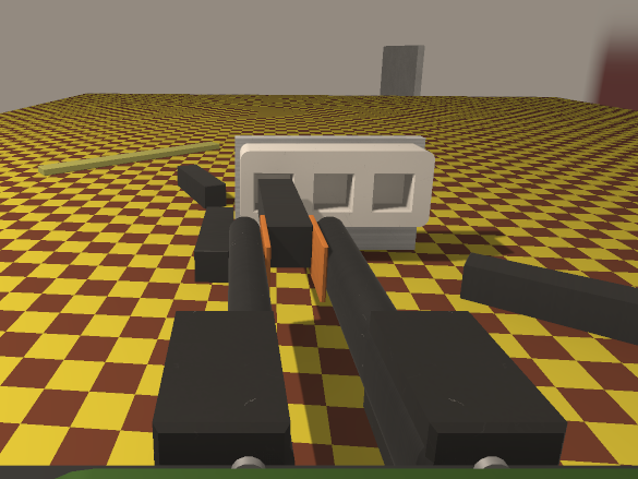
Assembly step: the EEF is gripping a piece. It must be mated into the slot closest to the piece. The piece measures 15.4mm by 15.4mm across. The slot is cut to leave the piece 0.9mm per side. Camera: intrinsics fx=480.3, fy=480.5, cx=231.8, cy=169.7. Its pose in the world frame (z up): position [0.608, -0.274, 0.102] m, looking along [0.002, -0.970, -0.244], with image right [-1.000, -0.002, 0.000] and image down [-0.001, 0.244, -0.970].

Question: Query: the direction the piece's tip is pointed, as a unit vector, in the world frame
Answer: [0.00, -1.00, -0.01]
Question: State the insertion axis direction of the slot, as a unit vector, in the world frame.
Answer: [0.00, -1.00, 0.00]
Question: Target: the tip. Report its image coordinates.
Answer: (274, 194)
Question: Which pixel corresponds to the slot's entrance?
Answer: (273, 192)
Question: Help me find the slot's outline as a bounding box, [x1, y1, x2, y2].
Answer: [255, 175, 292, 210]
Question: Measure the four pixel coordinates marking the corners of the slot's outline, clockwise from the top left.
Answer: (255, 175), (292, 175), (291, 210), (255, 210)
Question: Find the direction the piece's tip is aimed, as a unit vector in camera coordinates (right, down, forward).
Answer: [0.00, -0.24, 0.97]
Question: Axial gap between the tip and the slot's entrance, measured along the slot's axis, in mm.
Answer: 2.8 mm
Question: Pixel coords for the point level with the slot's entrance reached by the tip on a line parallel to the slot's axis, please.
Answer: (274, 192)
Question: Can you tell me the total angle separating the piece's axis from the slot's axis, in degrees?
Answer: 0 degrees
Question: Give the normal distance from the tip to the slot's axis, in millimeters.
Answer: 0.1 mm
